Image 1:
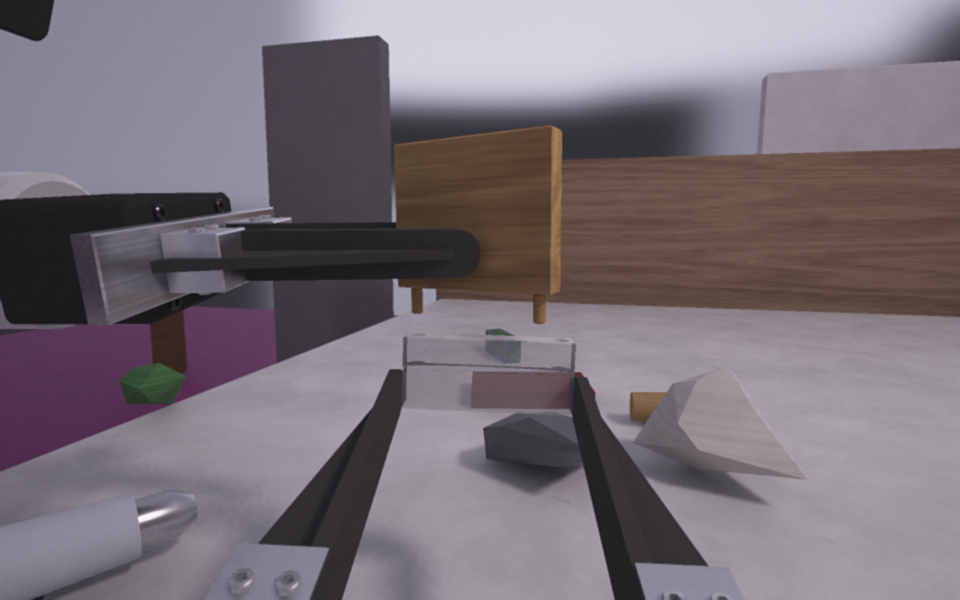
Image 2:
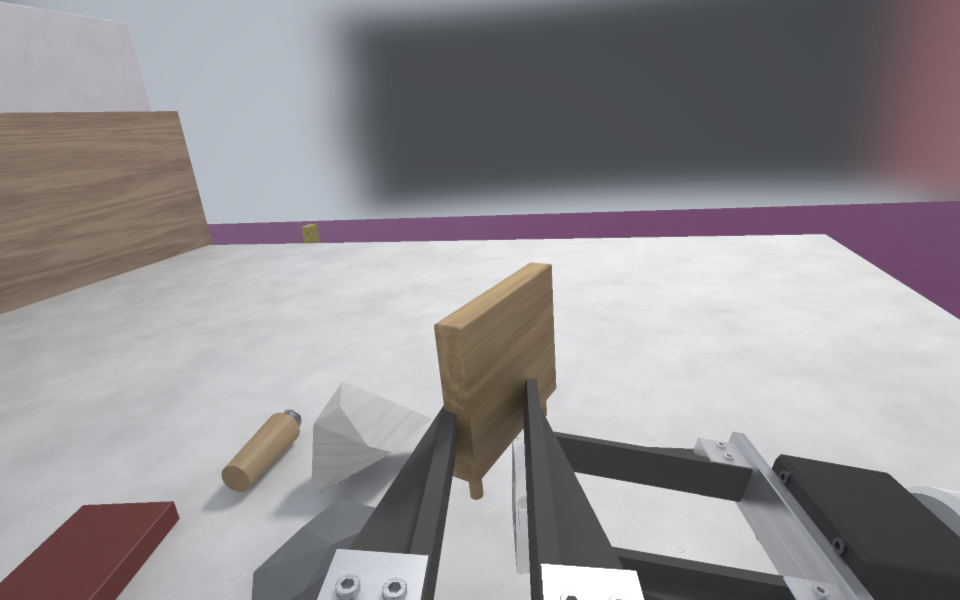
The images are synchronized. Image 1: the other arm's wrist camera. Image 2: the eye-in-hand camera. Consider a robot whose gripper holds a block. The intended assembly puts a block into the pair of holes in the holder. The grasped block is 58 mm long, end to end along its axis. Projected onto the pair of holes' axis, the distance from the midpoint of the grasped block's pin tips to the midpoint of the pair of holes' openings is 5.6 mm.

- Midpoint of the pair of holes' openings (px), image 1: [489, 337]
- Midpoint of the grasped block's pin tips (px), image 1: [474, 318]
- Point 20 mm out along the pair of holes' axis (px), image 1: [491, 276]
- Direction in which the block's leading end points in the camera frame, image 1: [0.01, 0.99, 0.12]
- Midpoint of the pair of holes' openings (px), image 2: [523, 456]
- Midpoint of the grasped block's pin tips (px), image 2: [512, 451]
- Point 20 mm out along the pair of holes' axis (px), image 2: [520, 405]
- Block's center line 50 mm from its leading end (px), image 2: [502, 315]
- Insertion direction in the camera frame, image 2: [0.08, 0.95, 0.31]
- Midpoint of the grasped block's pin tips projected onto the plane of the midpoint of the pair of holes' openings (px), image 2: [513, 465]
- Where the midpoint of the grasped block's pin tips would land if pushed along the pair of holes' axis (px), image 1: [473, 334]
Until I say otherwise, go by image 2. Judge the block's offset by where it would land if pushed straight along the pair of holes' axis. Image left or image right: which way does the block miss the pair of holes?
Image left
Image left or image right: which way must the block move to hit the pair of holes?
Image right
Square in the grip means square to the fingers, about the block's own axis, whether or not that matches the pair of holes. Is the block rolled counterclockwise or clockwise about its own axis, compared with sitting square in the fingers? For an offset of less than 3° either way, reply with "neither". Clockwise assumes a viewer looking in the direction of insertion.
Clockwise
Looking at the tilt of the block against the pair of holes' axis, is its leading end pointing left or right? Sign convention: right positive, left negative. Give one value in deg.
0
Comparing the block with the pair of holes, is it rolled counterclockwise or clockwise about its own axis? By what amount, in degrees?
Clockwise, 28°
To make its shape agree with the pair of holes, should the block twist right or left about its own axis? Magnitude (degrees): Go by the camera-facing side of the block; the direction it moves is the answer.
Right, 28°
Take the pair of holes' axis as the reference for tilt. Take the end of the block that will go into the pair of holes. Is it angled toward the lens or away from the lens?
Away from the lens
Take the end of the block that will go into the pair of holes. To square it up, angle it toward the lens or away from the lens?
Toward the lens
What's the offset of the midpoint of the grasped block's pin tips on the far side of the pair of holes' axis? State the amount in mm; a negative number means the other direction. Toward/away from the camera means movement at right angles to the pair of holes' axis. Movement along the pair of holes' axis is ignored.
-5
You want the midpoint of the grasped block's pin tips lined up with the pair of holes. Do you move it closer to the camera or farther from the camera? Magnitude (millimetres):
Farther, 5 mm
